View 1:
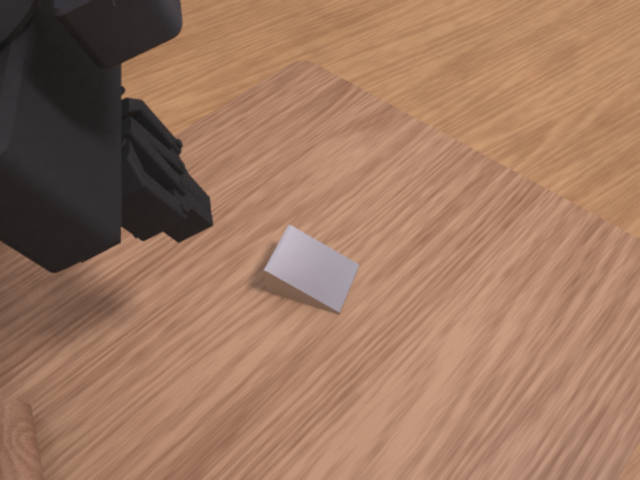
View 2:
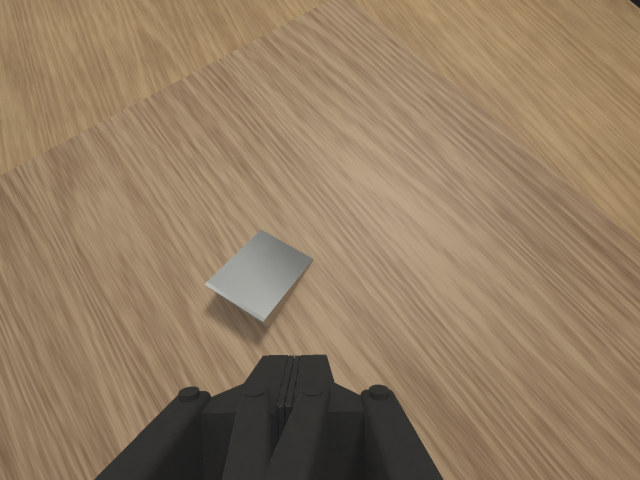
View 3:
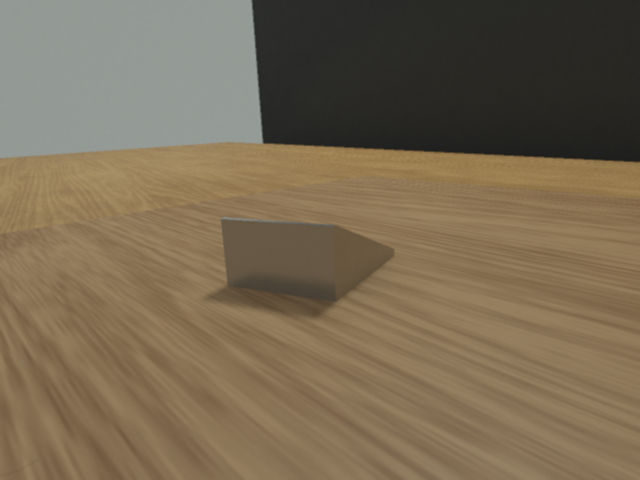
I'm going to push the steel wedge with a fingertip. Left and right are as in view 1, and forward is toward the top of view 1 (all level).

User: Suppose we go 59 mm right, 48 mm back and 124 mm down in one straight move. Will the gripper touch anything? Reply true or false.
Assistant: true
